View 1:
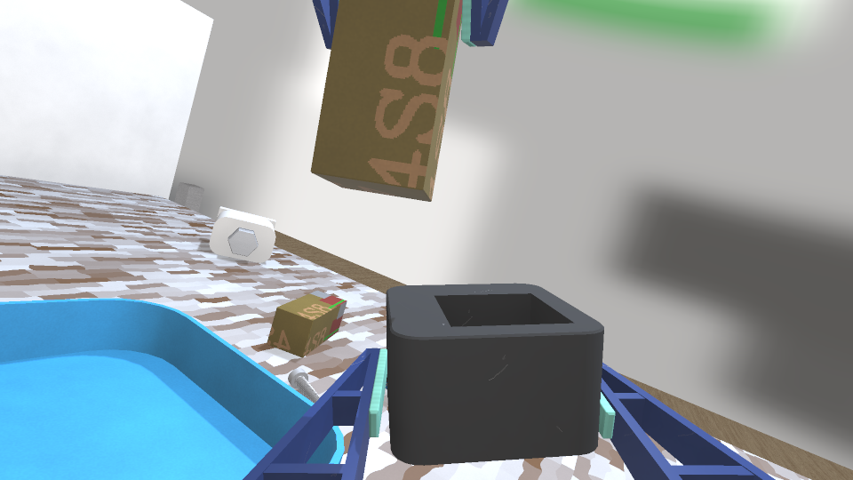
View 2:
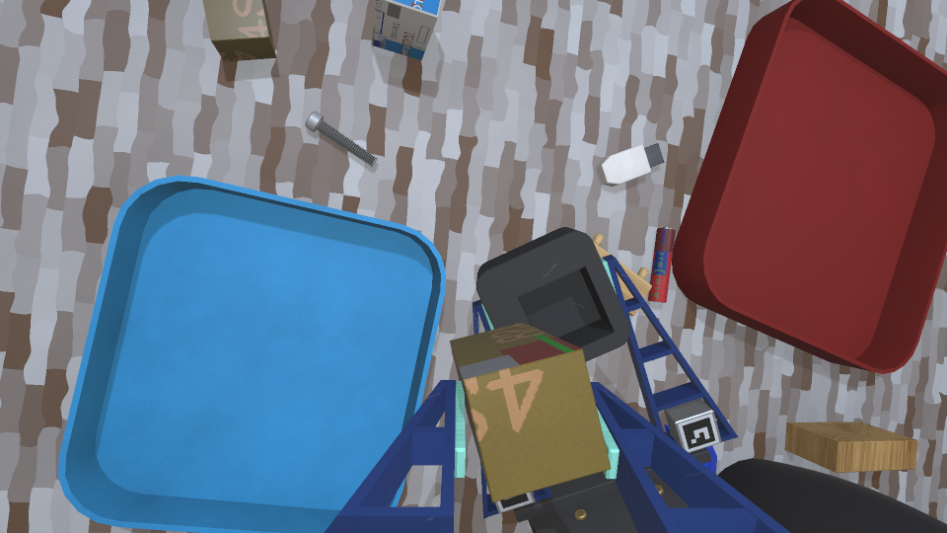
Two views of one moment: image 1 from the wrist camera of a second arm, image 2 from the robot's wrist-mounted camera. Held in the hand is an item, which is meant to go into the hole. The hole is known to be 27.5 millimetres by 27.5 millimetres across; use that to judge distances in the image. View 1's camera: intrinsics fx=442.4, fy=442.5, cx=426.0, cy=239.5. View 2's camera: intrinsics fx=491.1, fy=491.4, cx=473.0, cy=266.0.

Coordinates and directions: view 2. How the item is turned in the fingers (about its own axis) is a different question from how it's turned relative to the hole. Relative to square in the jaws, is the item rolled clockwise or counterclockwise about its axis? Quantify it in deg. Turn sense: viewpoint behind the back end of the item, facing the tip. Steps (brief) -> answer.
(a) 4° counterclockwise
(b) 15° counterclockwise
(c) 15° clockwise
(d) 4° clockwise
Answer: Across its tip, its midline runs from (458,377) to (531,358)
Square in the fingers, that would run from (457,367) to (532,368)
So it's rolled about 15° counterclockwise
Answer: b
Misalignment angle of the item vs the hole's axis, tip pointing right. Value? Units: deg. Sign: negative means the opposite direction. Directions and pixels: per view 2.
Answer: -9
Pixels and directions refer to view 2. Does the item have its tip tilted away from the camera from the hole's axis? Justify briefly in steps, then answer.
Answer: If it were straight, the item would be seen about 19° from end-on
It's seen about 13° from end-on
Its back end leans 19 - 13 = 6° towards the camera, so its tip points away from the camera
Answer: Yes
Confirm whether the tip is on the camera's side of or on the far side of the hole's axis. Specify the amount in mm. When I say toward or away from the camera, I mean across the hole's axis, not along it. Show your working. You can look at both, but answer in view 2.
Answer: View 2: tip at (495,368), hole at (566,314)
View 1: tip at (377,189), hole at (496,307)
Let g be the gap along the axis, d the offset away from view 2's camera, and s the offset to the right in view 2
s ≈ -29.1 mm
In view 2 it looks 1.3 mm out along the axis: 0.28 g + 0.92 d + 0.27 s = 1.3
In view 1 it looks 26.3 mm out along the axis: 0.96 g - 0.26 d + 0.05 s = 26.3
Solving: g = 29.2 mm, d = 1.1 mm
Answer: Far side, 1.1 mm
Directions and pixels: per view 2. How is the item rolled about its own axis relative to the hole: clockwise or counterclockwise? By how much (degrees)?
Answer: Clockwise, 12°
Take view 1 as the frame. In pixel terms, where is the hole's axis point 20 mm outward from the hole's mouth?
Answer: (498,227)
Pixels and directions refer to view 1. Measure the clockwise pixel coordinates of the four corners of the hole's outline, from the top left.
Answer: (434,295), (531,293), (574,323), (451,326)
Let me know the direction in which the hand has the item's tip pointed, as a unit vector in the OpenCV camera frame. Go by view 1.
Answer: [-0.17, 0.99, 0.00]
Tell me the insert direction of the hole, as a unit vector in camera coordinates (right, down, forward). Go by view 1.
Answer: [-0.01, 0.99, 0.12]
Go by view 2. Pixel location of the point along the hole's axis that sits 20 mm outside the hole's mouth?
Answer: (575,328)
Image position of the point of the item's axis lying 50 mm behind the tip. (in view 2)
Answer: (525,408)
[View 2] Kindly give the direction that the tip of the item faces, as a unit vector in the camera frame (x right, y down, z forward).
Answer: [-0.09, 0.03, 1.00]
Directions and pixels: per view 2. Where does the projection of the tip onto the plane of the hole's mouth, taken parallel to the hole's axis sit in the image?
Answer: (493,342)
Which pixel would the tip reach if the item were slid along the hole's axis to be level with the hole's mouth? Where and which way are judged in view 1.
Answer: (378,308)
